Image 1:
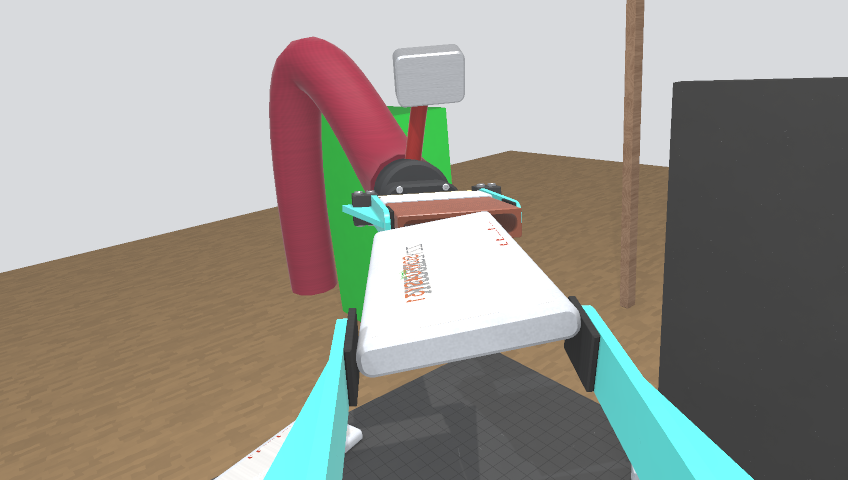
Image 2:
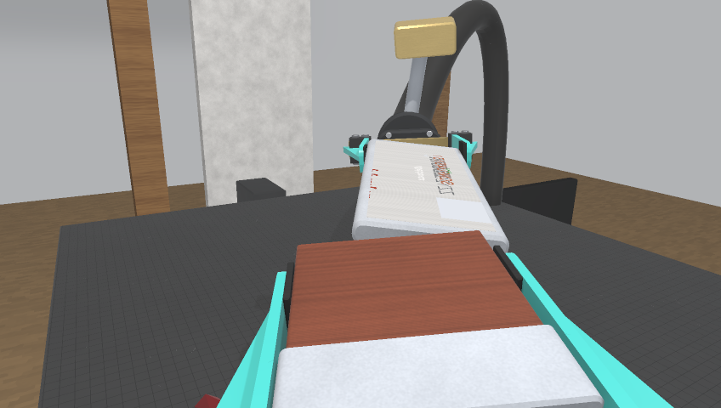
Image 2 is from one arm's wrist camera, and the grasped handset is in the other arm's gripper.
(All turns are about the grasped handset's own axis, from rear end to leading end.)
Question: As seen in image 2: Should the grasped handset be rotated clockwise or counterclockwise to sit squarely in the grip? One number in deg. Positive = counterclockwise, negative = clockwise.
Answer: 8.6
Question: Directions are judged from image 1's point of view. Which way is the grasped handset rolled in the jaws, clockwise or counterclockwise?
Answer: counterclockwise
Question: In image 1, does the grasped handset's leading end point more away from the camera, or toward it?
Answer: away
